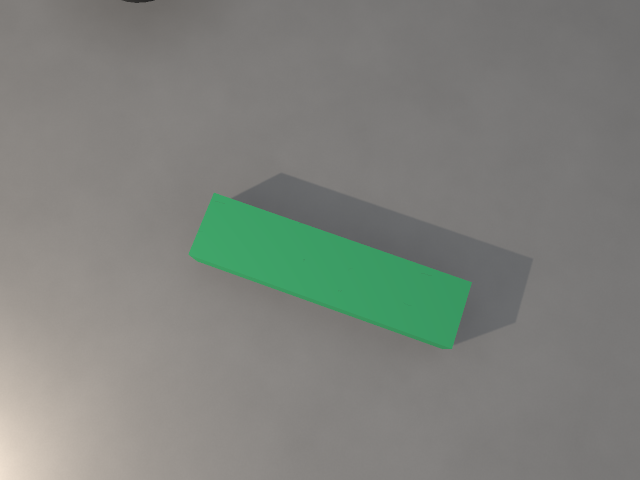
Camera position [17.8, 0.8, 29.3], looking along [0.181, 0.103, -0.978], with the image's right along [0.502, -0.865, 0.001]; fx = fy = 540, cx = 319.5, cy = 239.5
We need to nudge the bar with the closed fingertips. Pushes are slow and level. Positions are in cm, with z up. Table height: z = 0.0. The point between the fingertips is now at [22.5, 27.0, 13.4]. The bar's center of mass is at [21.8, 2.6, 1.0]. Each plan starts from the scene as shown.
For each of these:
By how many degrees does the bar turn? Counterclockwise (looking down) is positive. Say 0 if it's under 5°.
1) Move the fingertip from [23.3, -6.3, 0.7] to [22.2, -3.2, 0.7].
0
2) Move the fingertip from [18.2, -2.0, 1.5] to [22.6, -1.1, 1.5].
17
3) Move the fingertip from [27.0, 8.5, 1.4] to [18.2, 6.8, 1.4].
34
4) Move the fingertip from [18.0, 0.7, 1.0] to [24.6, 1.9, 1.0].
35
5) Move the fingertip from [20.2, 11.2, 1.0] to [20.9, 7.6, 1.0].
0
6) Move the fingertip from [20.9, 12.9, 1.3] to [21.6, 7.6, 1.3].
0
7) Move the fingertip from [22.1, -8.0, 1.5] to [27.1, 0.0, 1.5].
32
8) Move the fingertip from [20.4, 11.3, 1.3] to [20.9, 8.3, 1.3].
0
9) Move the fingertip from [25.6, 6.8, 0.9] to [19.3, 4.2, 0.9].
33
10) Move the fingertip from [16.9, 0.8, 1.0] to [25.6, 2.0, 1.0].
41
